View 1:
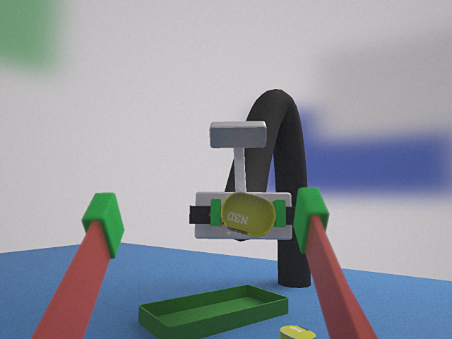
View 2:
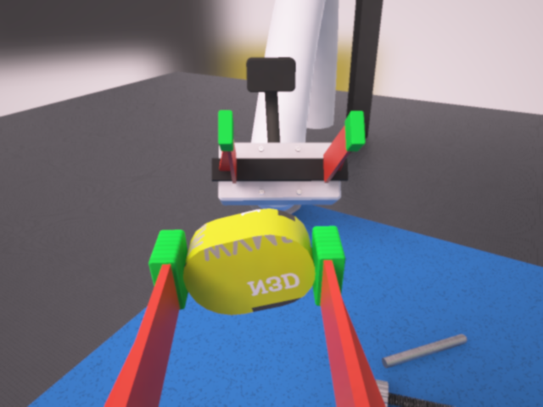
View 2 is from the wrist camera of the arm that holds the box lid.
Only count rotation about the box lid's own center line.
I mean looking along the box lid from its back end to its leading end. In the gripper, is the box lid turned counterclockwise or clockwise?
Counterclockwise
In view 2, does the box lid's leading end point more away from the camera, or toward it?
Away
